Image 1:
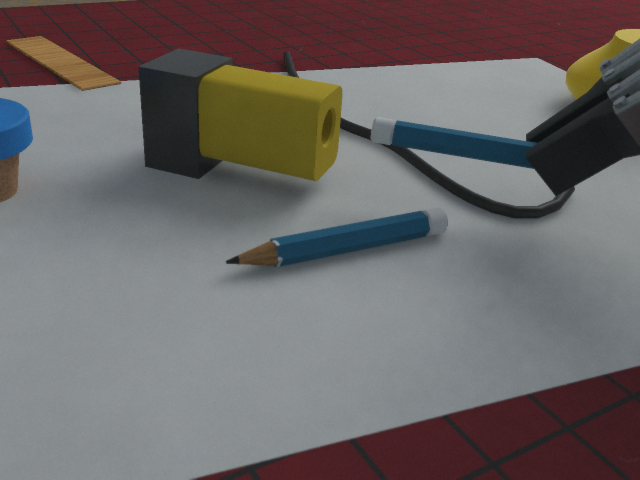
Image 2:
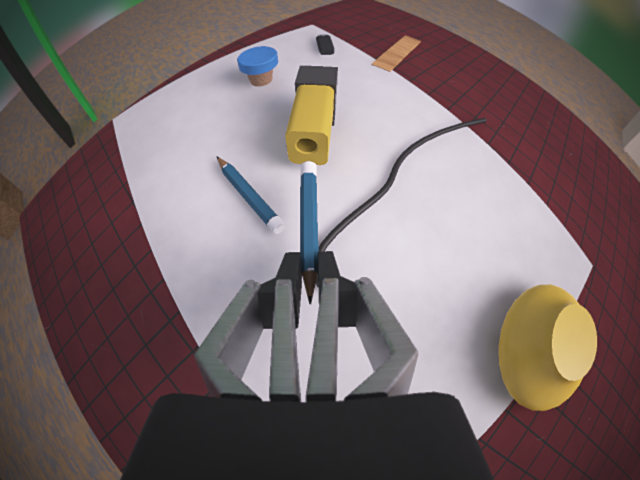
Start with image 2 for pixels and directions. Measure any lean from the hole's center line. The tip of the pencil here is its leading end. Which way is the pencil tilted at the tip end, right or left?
Left
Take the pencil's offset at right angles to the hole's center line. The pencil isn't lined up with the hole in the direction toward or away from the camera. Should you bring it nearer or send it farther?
Farther
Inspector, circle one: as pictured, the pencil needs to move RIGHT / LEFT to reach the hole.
Left
